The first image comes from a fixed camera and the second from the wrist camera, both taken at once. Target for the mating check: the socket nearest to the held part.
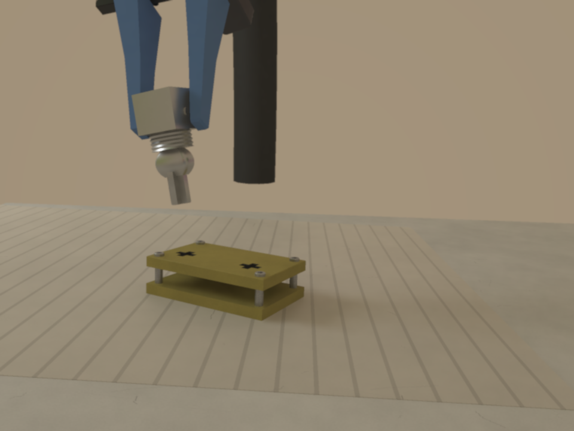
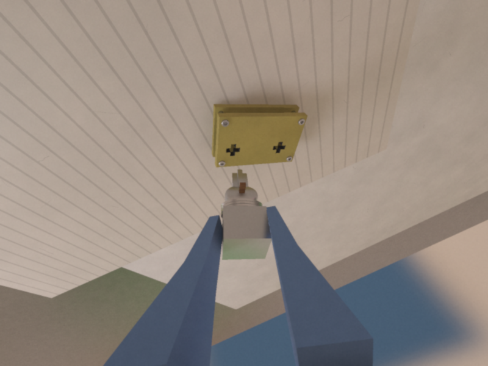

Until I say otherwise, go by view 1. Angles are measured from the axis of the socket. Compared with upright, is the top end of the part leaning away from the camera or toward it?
away
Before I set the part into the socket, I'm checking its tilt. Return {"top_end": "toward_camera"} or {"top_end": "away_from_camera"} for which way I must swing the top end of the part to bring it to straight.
{"top_end": "toward_camera"}
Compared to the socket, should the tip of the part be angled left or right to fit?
Left.
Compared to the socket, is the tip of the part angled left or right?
Right.
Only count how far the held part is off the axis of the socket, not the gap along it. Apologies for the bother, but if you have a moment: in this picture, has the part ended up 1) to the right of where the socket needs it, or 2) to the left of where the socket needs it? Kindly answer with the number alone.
2
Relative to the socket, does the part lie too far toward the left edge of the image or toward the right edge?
It lies too far toward the left edge.
